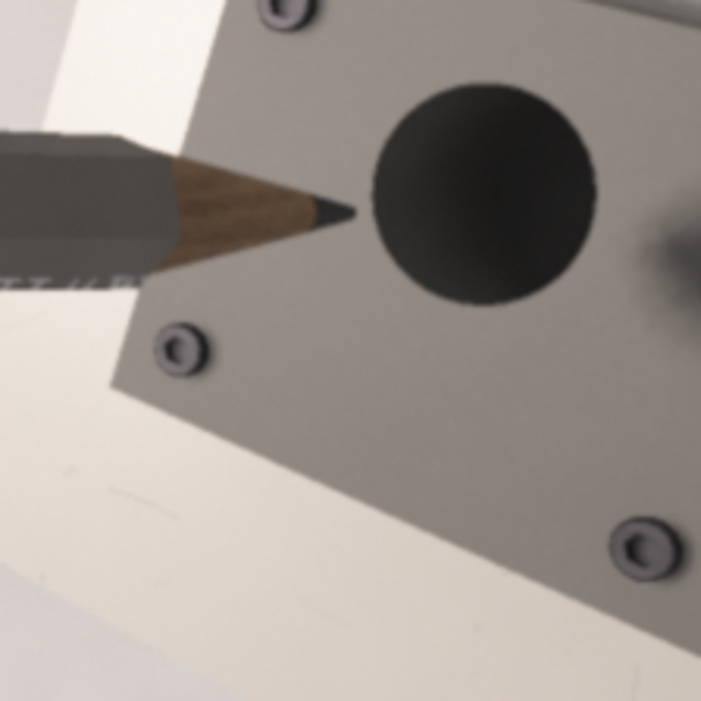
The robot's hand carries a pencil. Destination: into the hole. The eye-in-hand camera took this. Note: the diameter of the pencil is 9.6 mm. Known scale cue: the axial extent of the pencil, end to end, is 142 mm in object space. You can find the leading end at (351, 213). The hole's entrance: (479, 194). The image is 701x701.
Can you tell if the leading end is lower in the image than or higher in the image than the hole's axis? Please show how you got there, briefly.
Leading end at (351, 213), hole at (479, 194)
Gap along the axis ≈ 19.7 mm
Pushed straight in, it lands at (481, 212)
Its miss has a component of 17.8 px down in the image
Scale that way ≈ 14.07 px/mm
Offset = 17.8 / 14.07 = 1.3 mm
Final answer: Lower

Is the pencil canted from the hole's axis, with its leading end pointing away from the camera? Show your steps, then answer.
Leading end at (351, 213)
20 mm back along its center line: (108, 211)
If it were straight, that would be at (188, 214)
The difference has a component of 88.0 px away from the camera
At about 15.08 px/mm, that's 88.0 / 15.08 = 5.8 mm
Its tail end leans asin(5.8 / 20) = 17° that way, so its leading end points toward the camera
Final answer: No

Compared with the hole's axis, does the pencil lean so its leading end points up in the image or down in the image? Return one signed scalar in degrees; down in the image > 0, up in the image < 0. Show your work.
Leading end at (351, 213)
20 mm back along its center line: (108, 211)
If it were straight, that would be at (188, 214)
The difference has a component of 2.7 px up in the image
At about 17.01 px/mm, that's 2.7 / 17.01 = 0.2 mm
Its tail end leans asin(0.2 / 20) = 1° that way, so its leading end points down in the image
Final answer: 1
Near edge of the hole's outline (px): (597, 194)
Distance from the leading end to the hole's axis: 1.3 mm
